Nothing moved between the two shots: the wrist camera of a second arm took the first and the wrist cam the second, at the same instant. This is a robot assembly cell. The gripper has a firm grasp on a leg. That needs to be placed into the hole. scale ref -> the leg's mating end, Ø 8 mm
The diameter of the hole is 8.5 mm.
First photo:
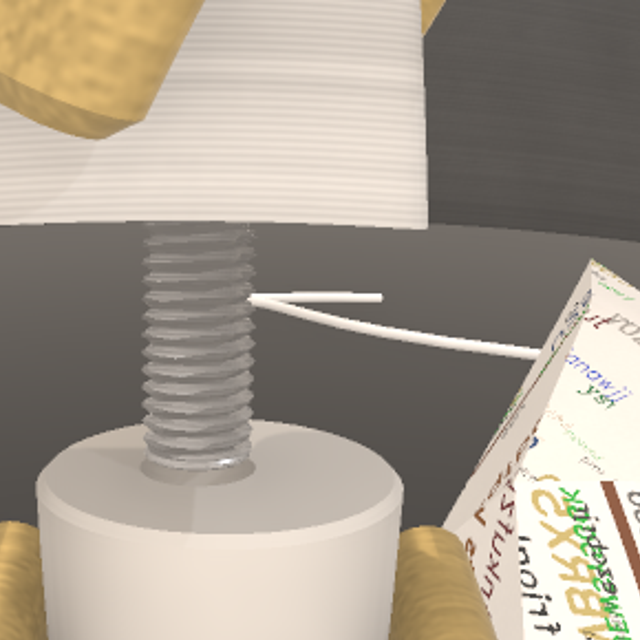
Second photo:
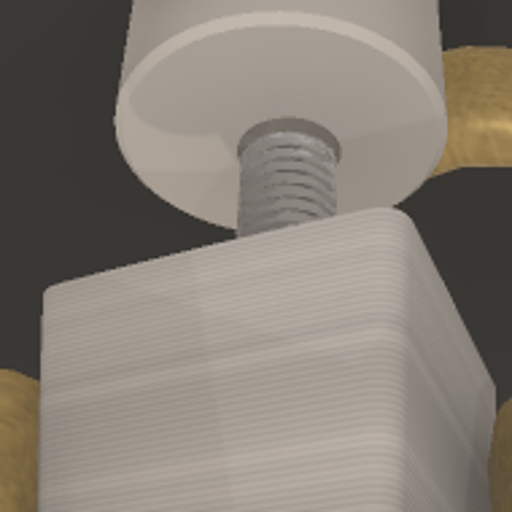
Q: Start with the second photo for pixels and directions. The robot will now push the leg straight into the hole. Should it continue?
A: Yes. It's lined up and straight, so slide it straight in.
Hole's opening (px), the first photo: [197, 466]
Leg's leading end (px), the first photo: [197, 454]
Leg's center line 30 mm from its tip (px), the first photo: [202, 33]
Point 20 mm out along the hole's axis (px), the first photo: [200, 190]
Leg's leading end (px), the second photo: [288, 160]
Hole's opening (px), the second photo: [288, 152]
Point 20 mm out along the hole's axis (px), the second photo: [282, 361]
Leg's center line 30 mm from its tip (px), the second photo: [279, 499]
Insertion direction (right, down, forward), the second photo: [0.01, -0.91, 0.41]
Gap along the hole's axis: 0.9 mm
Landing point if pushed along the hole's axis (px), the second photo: [289, 152]
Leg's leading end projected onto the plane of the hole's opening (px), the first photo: [197, 466]
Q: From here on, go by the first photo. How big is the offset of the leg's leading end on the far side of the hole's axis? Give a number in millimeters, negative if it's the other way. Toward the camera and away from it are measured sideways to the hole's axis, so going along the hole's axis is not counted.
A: 0.0
